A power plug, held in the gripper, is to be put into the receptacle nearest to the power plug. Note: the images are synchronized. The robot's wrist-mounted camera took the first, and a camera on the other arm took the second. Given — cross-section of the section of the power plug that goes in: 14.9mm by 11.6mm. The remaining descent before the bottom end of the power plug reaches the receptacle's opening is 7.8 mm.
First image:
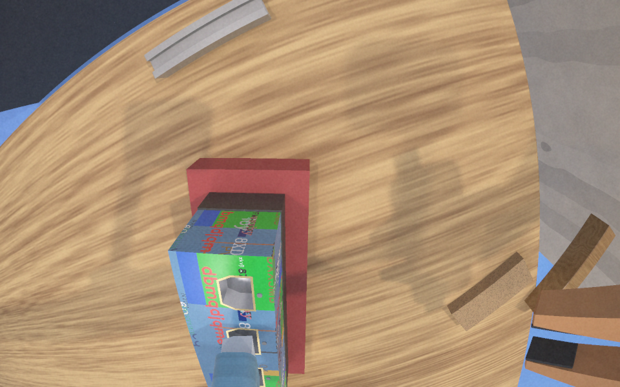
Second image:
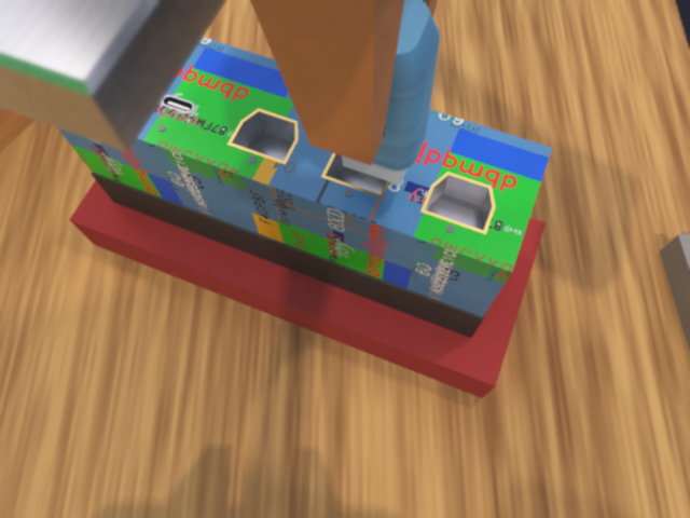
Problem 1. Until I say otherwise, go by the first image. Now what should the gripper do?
Tilt the power plug's rear end 6 degrees left, pivoting on its tip. Move the power plug 1.1 mm right and 4.8 mm to the far side. Then slide it straight in.
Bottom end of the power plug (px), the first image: (239,347)
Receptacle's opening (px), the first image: (243,341)
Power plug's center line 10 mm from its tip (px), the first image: (237,367)
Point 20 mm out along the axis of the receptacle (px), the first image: (235,379)
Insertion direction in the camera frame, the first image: [0.00, -0.37, 0.93]
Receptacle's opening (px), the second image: (361,166)
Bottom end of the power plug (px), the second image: (380,155)
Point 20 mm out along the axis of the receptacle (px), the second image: (361,118)
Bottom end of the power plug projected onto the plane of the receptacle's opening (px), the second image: (379,172)
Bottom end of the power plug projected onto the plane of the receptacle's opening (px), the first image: (242,333)
